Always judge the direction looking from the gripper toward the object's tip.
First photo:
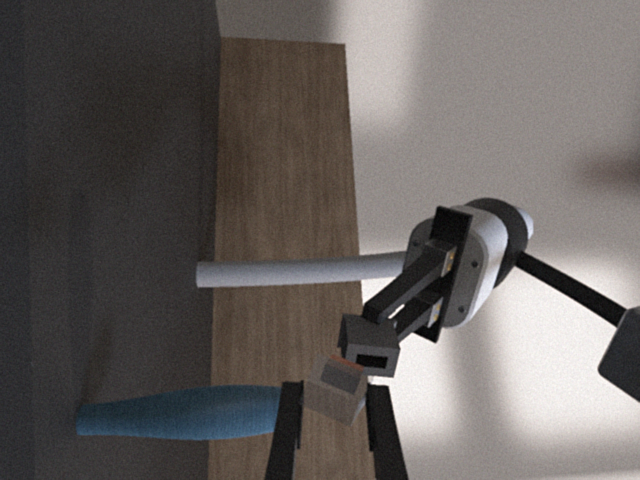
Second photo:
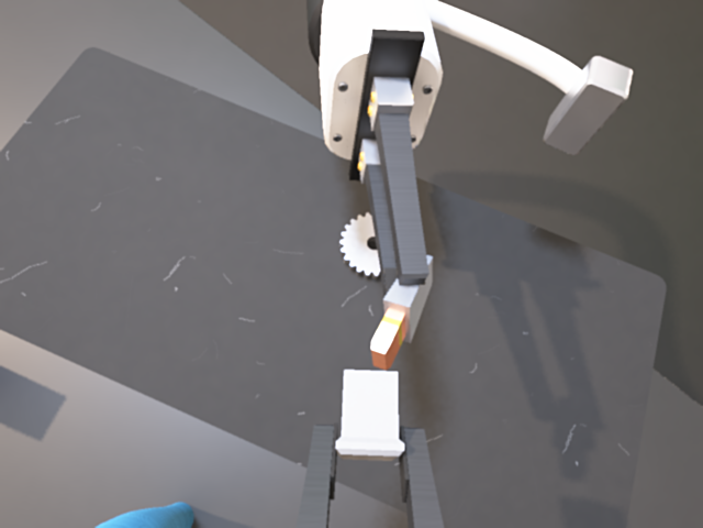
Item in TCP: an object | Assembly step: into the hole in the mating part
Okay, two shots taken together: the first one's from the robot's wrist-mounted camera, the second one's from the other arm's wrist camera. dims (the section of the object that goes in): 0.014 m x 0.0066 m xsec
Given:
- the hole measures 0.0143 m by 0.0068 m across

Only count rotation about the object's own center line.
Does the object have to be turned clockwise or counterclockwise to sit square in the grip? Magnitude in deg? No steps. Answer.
counterclockwise, 18 degrees
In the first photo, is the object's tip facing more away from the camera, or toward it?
away
